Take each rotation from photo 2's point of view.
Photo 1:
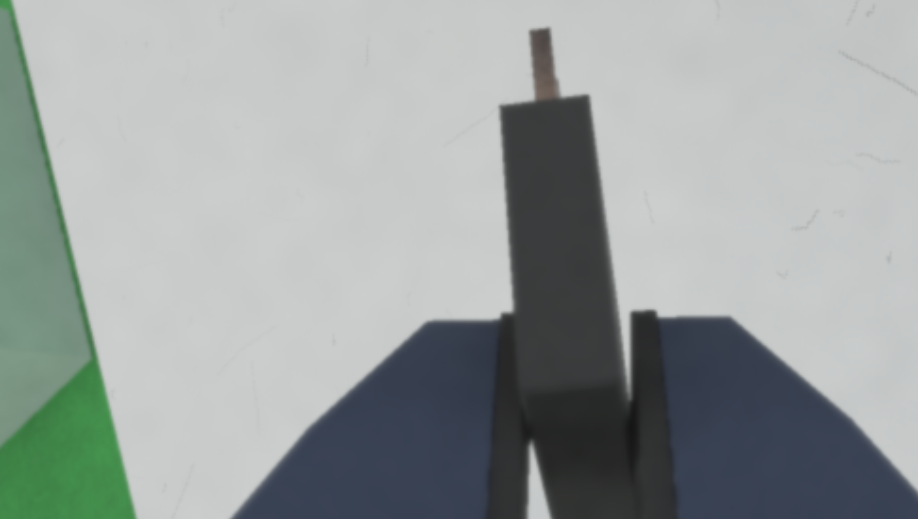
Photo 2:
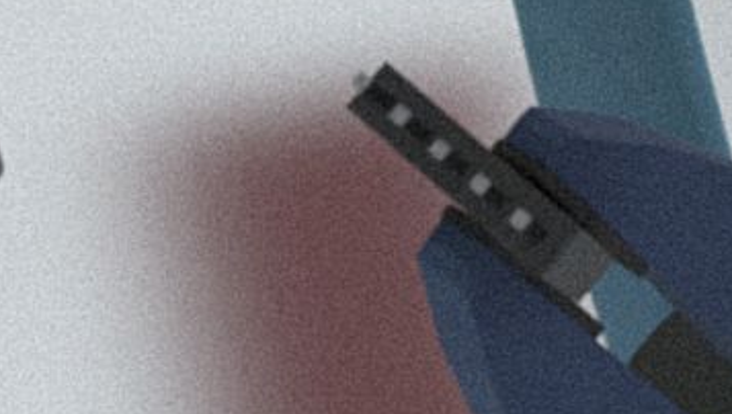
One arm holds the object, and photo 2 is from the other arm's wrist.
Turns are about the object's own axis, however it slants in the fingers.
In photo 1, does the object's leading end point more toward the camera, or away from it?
away
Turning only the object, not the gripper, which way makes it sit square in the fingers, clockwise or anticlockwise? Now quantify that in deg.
5° anticlockwise
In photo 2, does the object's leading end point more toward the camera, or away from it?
toward
